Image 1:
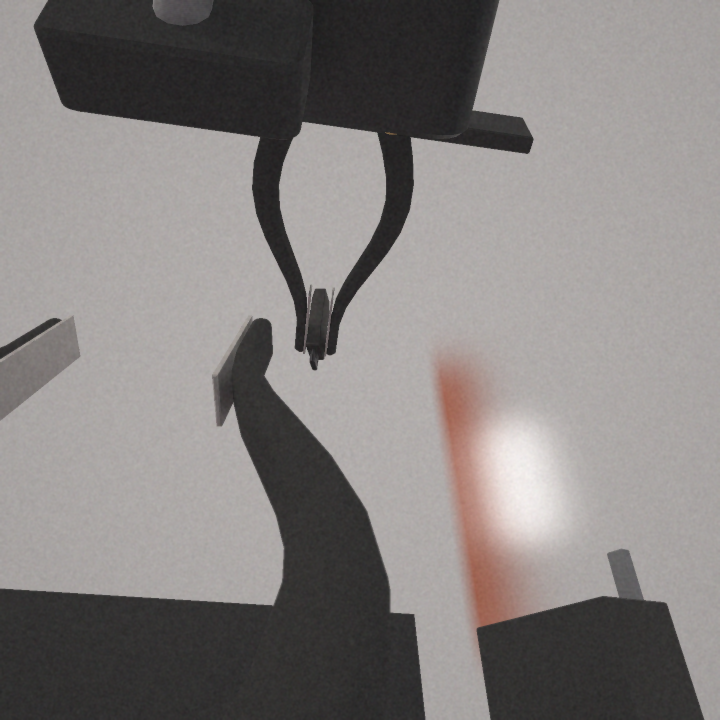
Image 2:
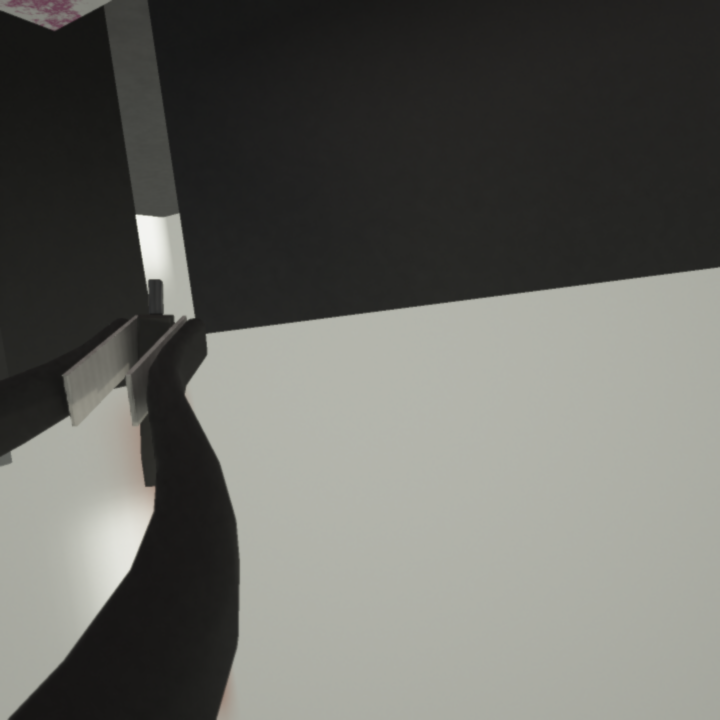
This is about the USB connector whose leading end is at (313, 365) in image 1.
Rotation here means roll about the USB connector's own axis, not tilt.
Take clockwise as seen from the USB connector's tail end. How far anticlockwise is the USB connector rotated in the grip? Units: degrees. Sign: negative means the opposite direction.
-15
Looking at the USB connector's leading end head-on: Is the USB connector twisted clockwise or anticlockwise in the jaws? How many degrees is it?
15 deg anticlockwise
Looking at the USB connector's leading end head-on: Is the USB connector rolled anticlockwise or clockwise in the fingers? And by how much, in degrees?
15 deg anticlockwise
